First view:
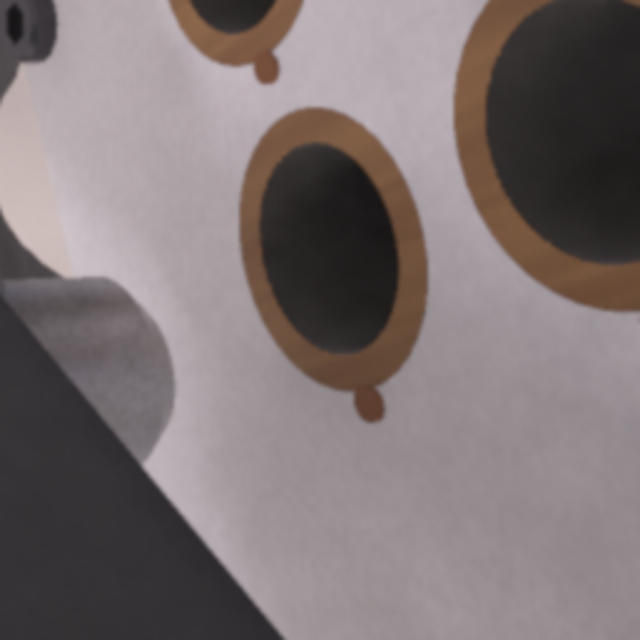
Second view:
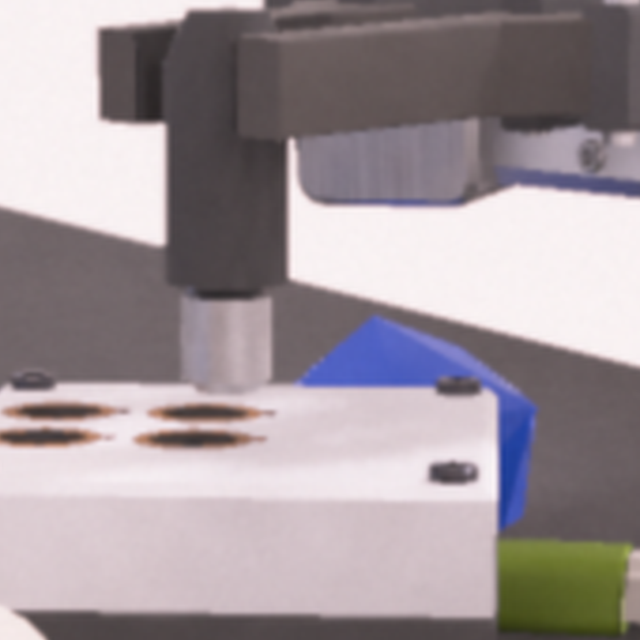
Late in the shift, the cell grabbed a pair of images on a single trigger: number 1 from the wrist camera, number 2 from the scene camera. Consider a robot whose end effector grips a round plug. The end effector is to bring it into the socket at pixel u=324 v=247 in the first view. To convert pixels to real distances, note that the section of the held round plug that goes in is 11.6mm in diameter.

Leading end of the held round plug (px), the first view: (138, 369)
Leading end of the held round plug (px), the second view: (226, 390)
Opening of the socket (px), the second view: (193, 439)
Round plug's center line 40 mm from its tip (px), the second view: (227, 74)
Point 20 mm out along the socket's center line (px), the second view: (193, 287)
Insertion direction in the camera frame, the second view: [0.00, 0.96, 0.29]
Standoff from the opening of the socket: 0.0081 m
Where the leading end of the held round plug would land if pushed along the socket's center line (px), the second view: (226, 451)
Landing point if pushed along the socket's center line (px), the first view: (264, 363)

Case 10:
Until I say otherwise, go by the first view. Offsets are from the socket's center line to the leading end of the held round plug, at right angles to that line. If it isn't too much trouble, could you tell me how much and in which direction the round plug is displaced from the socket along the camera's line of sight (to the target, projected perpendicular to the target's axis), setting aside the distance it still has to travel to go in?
7.7 mm away from the camera

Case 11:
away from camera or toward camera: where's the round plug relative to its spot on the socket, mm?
away from camera, 7.7 mm

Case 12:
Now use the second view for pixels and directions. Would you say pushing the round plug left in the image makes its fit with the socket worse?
No

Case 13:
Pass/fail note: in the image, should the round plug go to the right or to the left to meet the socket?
To the left
